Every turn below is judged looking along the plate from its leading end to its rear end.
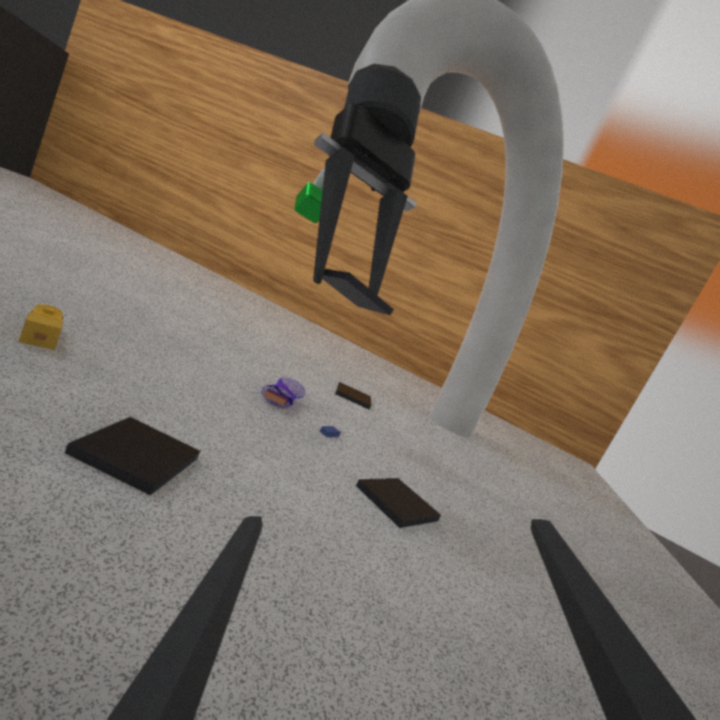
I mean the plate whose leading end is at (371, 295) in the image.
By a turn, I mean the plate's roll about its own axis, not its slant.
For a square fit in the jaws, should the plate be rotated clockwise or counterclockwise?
Counterclockwise
